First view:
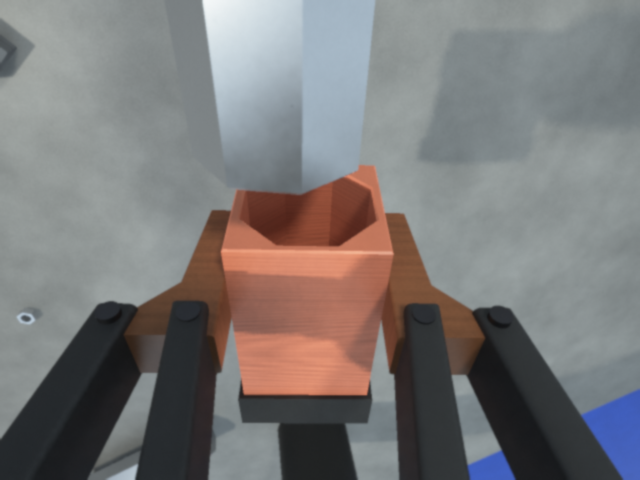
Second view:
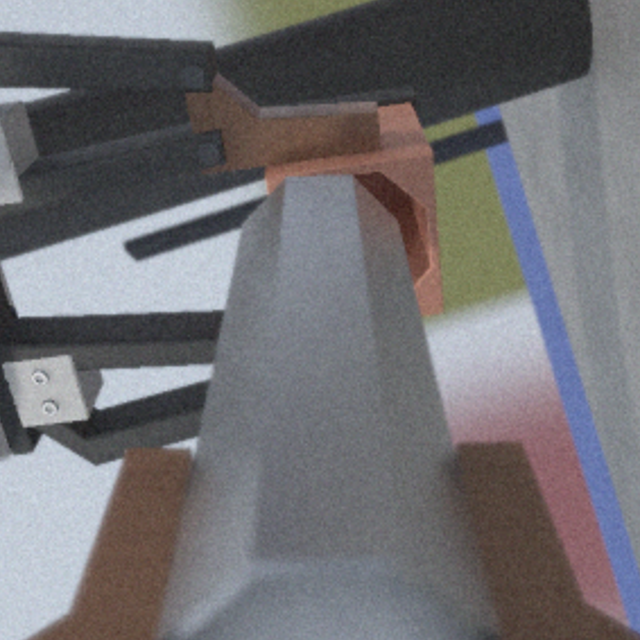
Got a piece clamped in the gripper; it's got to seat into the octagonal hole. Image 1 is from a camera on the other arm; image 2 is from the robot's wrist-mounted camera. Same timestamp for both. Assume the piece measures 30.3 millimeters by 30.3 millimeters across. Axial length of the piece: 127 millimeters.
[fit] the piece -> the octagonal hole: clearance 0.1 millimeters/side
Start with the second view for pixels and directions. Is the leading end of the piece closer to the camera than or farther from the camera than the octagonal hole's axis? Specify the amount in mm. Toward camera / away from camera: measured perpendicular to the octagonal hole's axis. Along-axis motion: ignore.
Closer, 5.1 mm
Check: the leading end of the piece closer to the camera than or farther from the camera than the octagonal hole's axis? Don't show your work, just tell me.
Closer
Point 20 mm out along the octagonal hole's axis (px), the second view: [362, 279]
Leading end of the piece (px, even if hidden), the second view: [320, 252]
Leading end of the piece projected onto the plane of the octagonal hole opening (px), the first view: [283, 221]
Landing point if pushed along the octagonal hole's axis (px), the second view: [320, 227]
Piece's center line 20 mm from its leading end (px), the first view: [277, 41]
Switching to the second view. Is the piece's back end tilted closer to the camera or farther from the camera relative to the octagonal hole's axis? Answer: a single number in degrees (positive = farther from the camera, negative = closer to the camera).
0
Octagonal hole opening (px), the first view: [308, 201]
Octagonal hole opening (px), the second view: [358, 248]
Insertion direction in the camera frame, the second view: [-0.02, -0.55, 0.83]
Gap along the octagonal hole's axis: 17.0 mm
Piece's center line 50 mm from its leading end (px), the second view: [322, 355]
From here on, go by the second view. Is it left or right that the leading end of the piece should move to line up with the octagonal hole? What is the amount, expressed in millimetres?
Right, 7.8 mm
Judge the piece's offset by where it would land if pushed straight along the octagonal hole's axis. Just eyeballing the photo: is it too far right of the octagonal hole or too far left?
It's too far left.
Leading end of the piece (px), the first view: [280, 151]
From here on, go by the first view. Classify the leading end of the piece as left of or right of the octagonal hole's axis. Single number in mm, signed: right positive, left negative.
-5.8
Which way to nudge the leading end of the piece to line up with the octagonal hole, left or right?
Right
